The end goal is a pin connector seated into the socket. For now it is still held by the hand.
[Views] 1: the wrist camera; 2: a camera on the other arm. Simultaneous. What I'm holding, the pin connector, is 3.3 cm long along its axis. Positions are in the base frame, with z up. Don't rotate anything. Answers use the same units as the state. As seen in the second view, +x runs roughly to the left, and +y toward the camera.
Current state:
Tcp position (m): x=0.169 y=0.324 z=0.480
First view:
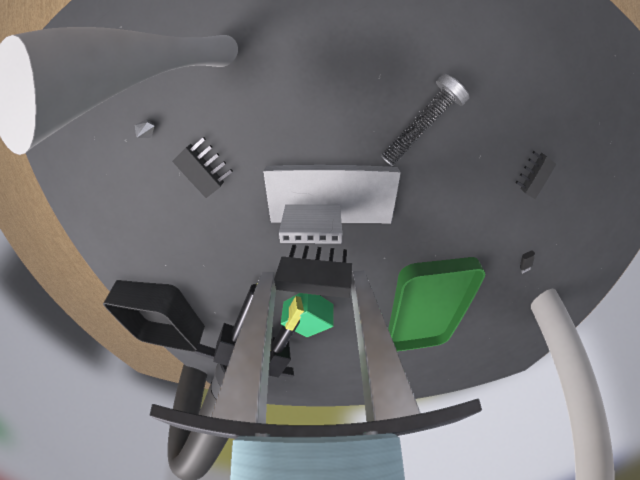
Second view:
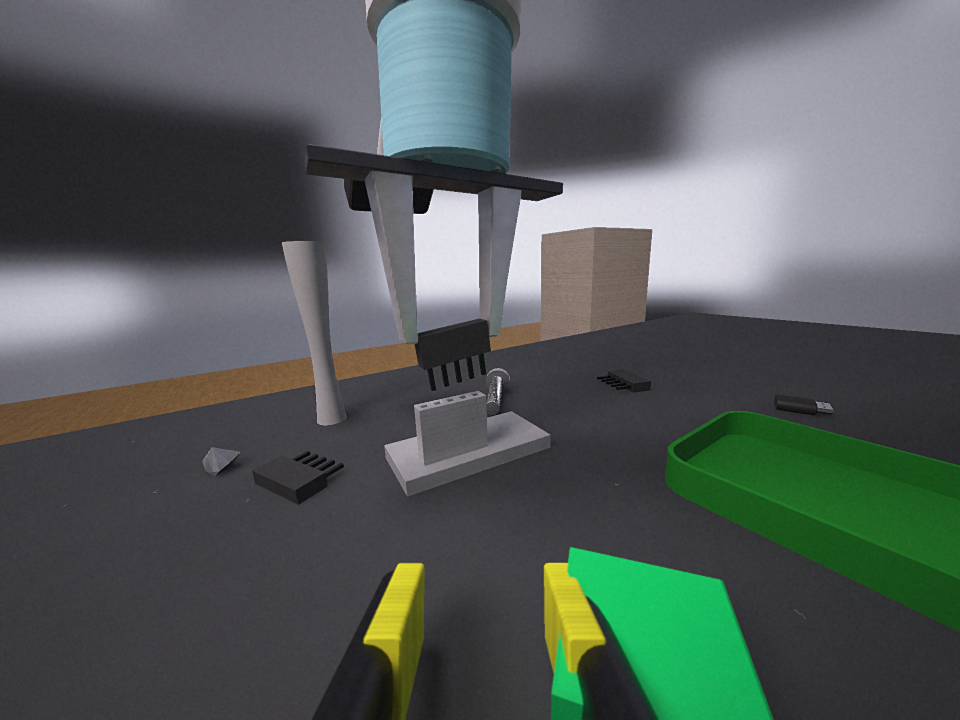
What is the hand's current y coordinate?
0.324
